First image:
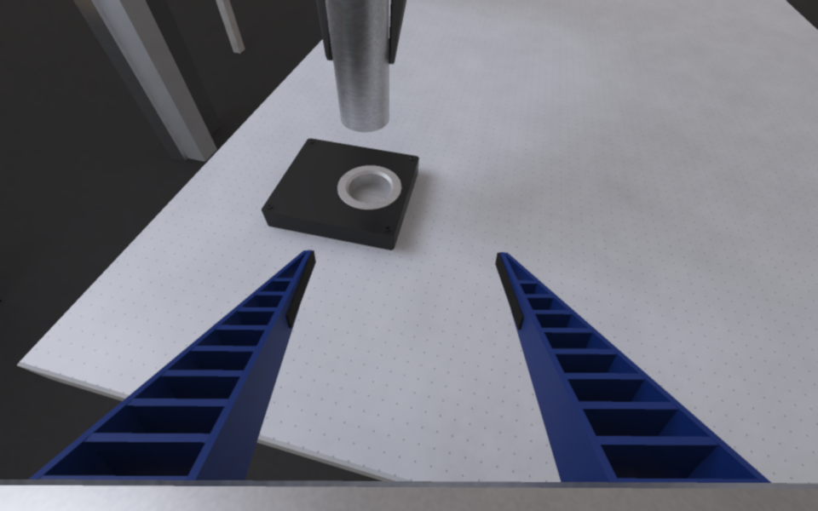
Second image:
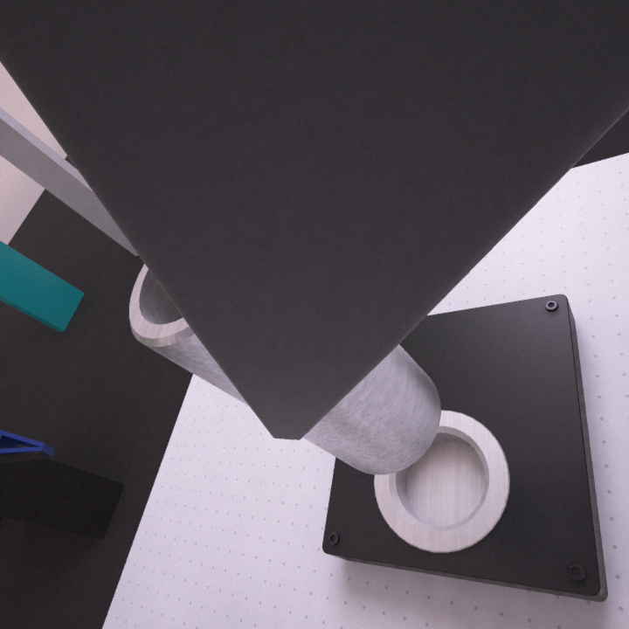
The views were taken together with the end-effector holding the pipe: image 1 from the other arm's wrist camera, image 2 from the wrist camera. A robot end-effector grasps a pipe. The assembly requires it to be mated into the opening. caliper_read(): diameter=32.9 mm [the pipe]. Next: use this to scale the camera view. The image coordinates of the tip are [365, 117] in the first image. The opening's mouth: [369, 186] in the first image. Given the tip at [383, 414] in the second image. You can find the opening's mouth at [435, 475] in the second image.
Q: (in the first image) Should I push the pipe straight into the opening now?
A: No. Shift the pipe 6.2 mm nearer to the camera. Then guide it straight in.
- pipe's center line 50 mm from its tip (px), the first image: [359, 36]
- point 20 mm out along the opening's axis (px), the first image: [368, 165]
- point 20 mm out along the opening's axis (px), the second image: [413, 458]
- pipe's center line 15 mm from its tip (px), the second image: [357, 393]
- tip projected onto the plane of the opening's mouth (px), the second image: [452, 471]
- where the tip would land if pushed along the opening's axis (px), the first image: [369, 180]
